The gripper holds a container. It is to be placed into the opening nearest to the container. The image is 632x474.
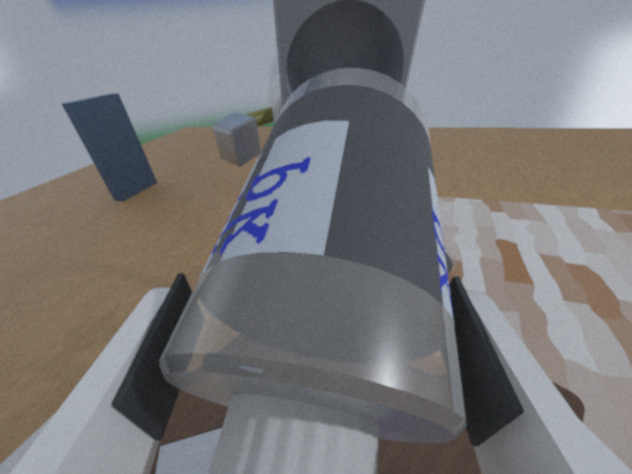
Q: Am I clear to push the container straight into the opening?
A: No. Tilt the container's back end 12.3 degrees right, pivoting on its leading end. Shift the container 5 mm right and 4 mm towards the camera. Then guide it straight in.
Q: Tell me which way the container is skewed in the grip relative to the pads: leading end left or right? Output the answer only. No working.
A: Right
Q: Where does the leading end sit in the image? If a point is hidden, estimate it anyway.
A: (349, 145)
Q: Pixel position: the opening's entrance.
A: (344, 75)
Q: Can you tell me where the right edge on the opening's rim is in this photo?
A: (403, 54)
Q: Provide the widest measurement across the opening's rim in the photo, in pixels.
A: 132
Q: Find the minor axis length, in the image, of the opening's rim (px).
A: 116
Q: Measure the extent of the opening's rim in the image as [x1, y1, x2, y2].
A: [285, 0, 403, 130]
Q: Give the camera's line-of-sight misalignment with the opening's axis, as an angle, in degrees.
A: 18.5
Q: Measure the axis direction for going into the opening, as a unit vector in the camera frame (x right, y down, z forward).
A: [-0.03, -0.73, 0.68]
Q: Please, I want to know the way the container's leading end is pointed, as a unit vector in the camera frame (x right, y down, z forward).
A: [0.17, -0.77, 0.61]
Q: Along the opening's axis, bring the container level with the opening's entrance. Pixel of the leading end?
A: (337, 86)
